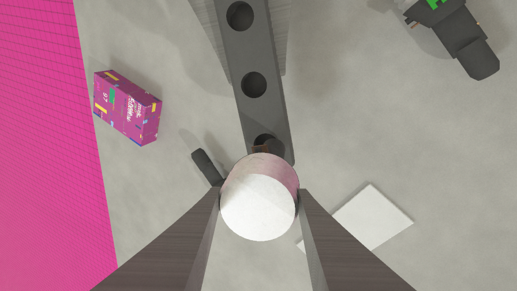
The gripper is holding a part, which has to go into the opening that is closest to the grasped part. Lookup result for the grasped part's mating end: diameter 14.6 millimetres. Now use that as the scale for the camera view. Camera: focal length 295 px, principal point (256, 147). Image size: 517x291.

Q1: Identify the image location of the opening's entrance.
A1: (265, 145)
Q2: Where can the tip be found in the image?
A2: (274, 147)
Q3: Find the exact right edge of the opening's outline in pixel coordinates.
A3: (278, 146)
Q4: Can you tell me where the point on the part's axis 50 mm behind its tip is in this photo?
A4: (264, 181)
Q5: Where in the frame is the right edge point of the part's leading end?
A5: (282, 148)
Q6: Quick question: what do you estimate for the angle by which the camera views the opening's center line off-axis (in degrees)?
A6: 19°
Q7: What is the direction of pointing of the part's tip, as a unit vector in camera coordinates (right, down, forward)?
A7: [0.15, -0.32, 0.94]
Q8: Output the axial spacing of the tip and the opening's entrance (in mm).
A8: 2.5 mm
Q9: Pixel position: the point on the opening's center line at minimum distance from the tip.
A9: (265, 146)
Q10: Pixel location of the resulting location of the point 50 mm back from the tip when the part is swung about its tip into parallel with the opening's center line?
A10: (271, 182)
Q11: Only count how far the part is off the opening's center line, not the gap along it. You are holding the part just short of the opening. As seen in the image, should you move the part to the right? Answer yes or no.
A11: No
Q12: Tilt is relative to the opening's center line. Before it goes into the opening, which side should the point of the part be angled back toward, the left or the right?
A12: It should be angled back toward the left.
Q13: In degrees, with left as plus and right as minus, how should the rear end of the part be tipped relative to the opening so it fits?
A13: -4°
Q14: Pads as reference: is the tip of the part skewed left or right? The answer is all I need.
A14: Right
